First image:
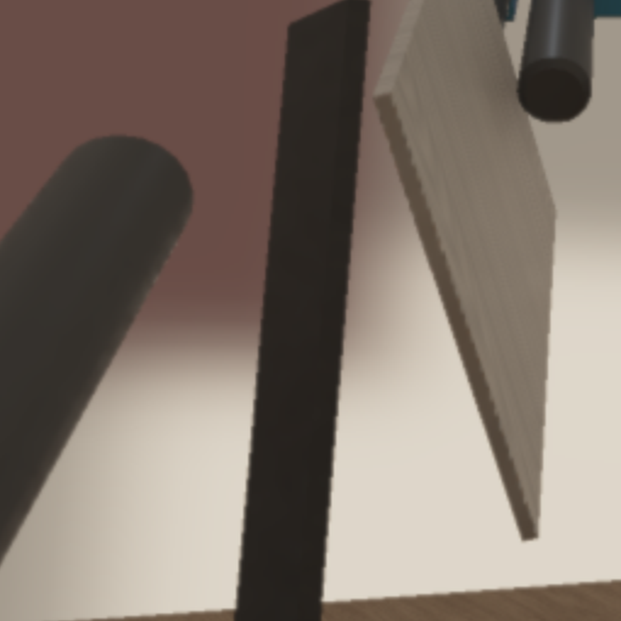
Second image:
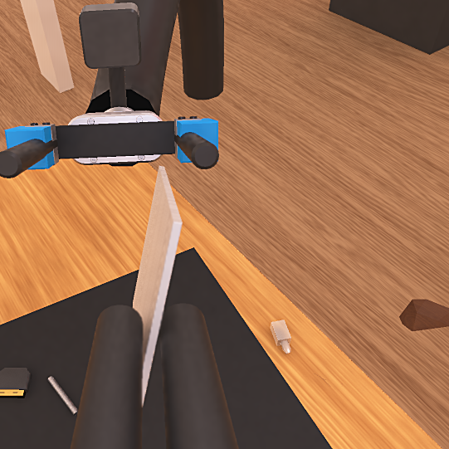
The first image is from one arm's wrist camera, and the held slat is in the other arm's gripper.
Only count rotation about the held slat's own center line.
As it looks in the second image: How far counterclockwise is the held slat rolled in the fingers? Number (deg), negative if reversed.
-12
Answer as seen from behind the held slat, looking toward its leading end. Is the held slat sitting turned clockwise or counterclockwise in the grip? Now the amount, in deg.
12° clockwise
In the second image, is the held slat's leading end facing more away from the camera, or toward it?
Away
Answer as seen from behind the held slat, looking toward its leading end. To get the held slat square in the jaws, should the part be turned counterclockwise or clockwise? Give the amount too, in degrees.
12° counterclockwise
